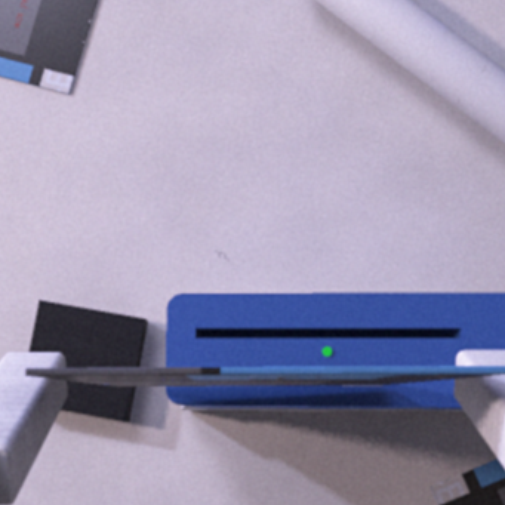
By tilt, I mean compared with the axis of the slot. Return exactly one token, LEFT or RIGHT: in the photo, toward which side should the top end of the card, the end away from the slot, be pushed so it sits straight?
LEFT
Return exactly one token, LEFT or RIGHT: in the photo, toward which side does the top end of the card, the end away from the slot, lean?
RIGHT
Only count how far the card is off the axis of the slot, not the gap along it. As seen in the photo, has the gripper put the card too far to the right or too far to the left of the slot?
It has put it too far to the left.
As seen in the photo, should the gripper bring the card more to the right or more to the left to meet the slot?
It should bring it more to the right.
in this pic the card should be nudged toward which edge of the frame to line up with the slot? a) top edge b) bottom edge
a
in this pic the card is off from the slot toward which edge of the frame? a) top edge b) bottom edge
b
